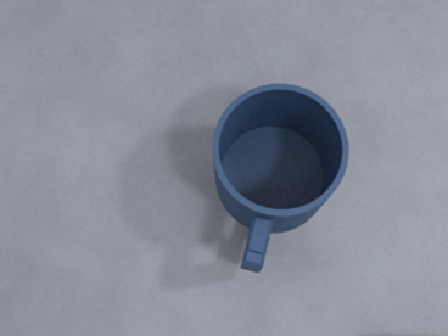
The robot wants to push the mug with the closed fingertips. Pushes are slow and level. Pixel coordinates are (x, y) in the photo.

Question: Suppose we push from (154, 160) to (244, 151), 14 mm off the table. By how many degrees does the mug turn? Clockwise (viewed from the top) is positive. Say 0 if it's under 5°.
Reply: 20
